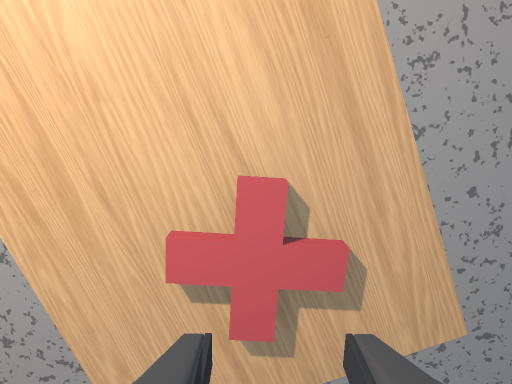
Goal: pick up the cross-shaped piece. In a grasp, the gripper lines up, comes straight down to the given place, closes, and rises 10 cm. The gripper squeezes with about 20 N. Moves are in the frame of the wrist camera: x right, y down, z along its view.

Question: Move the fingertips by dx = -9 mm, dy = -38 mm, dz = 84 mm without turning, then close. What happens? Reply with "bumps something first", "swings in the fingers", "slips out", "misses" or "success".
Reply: success
